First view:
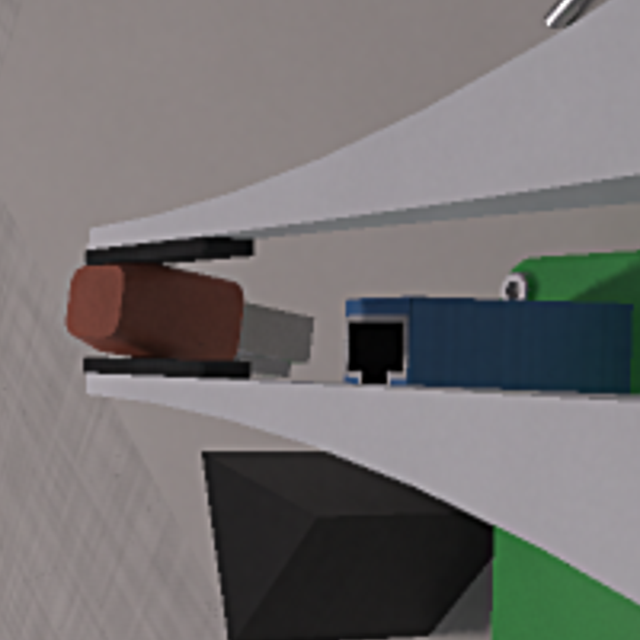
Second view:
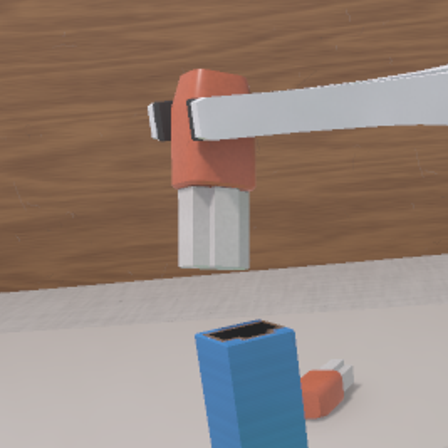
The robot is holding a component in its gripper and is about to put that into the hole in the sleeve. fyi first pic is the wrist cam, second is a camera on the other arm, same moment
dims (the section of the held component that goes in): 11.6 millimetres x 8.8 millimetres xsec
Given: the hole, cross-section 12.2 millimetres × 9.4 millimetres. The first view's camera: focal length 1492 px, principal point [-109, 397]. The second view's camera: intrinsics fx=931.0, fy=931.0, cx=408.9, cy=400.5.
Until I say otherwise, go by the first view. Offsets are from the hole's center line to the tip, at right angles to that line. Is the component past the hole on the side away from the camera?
Yes
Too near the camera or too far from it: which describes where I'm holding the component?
Too far from it.
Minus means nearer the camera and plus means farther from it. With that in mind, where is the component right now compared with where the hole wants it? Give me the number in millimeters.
+4 mm
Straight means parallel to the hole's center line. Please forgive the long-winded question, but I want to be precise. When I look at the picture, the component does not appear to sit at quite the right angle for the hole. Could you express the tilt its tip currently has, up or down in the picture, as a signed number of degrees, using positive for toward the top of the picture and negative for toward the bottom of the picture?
-7°
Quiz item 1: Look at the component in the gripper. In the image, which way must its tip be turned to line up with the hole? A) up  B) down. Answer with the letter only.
A
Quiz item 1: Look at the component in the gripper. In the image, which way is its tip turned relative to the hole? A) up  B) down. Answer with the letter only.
B
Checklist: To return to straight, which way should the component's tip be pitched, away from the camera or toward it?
The tip should be pitched 12° toward the camera.
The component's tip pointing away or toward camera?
away
